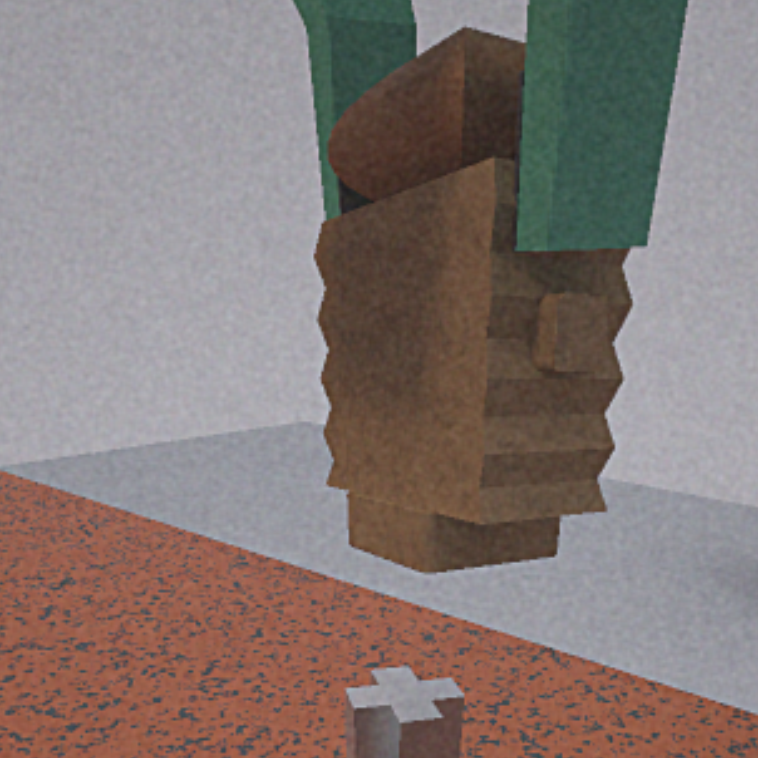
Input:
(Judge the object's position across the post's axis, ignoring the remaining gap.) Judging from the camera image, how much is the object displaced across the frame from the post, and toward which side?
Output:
7 mm toward the right
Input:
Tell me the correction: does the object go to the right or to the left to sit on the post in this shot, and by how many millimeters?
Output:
To the left, 7 millimeters
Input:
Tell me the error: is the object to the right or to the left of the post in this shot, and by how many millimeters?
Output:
To the right, 7 millimeters
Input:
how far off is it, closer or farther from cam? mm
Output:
farther, 2 mm
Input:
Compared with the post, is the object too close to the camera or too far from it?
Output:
Too far
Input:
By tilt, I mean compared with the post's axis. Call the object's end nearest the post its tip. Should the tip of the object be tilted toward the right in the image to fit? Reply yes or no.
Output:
no
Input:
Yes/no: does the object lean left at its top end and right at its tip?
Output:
yes
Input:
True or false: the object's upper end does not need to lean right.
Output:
false
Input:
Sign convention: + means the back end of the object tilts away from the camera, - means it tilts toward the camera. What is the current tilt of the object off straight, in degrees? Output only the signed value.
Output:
+6.1
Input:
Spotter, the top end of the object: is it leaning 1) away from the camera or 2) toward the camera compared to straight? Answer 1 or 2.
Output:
1
